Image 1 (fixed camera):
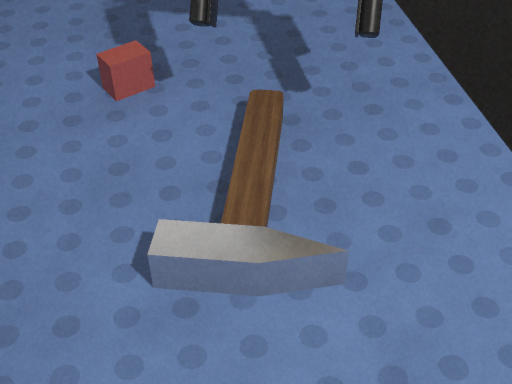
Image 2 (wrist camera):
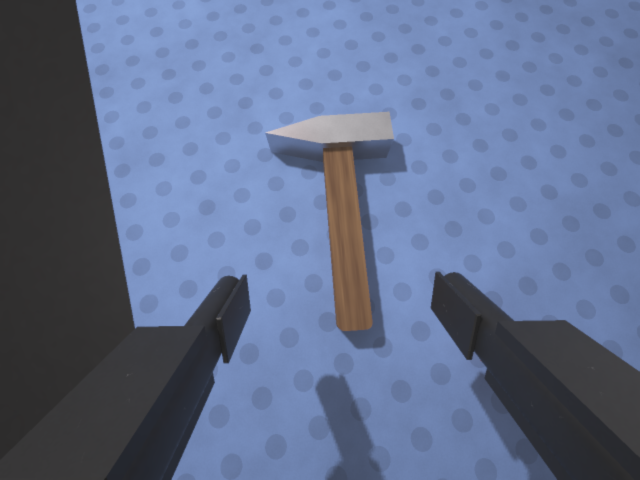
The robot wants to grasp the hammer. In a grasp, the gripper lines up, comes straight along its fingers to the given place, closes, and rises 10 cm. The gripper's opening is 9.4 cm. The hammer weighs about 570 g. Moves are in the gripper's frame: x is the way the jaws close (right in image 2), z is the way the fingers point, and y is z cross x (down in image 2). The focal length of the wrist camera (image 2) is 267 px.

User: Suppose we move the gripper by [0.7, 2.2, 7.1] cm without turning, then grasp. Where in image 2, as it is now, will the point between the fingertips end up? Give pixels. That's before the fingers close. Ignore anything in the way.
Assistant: [343, 271]

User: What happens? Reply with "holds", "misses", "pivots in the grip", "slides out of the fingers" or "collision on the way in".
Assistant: pivots in the grip
